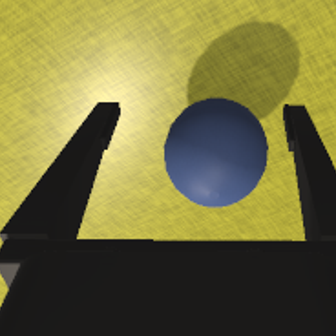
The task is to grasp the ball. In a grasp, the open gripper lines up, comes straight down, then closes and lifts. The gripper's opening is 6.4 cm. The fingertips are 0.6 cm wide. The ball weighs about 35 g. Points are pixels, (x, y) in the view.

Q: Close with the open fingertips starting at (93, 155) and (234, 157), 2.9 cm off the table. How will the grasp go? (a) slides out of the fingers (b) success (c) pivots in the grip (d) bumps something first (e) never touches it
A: d
